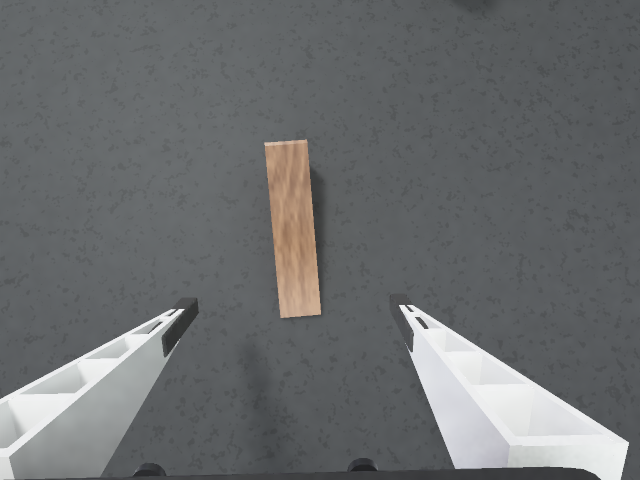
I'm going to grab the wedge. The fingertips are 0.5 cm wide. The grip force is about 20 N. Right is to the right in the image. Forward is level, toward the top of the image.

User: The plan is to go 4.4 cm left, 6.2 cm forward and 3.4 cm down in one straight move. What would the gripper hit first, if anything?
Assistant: The wedge
